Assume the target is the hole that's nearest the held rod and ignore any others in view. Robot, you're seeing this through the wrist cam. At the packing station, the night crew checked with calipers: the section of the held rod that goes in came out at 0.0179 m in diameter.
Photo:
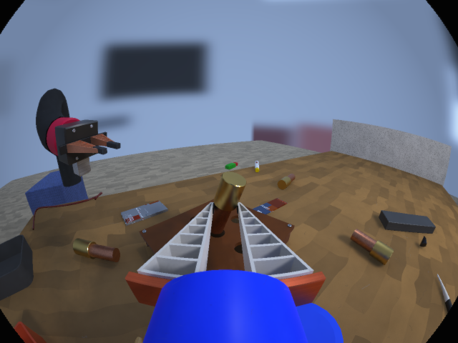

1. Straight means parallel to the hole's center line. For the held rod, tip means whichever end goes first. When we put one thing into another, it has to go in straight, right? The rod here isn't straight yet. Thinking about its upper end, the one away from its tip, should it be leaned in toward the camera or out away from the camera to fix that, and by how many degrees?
Out away from the camera, 12 degrees.
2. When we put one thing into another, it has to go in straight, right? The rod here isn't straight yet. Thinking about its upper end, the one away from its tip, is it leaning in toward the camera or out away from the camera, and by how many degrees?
In toward the camera, 12 degrees.
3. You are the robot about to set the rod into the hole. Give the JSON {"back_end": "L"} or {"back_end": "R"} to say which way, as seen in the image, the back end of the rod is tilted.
{"back_end": "R"}
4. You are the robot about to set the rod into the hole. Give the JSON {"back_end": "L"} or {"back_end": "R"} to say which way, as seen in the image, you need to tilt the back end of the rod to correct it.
{"back_end": "L"}
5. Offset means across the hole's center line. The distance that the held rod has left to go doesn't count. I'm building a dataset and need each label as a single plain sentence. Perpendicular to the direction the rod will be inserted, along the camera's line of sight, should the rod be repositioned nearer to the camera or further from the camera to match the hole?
It should be repositioned further from the camera.
